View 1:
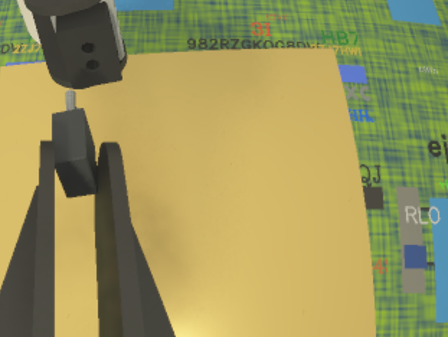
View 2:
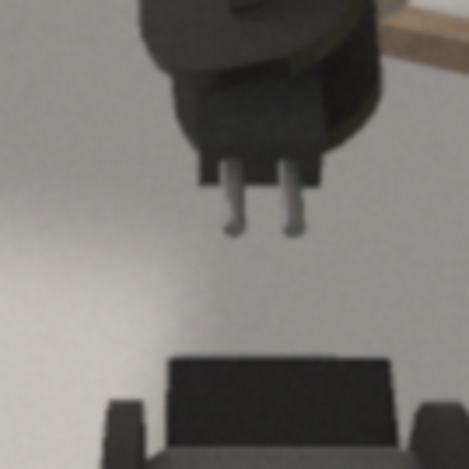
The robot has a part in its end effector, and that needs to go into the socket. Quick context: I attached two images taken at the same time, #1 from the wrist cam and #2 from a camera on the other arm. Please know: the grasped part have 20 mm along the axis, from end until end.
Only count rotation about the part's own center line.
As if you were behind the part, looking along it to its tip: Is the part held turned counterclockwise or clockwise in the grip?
Counterclockwise
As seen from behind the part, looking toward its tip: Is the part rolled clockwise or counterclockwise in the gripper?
Counterclockwise
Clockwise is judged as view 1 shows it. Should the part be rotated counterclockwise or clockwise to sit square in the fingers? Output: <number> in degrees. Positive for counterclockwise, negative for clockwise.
-17
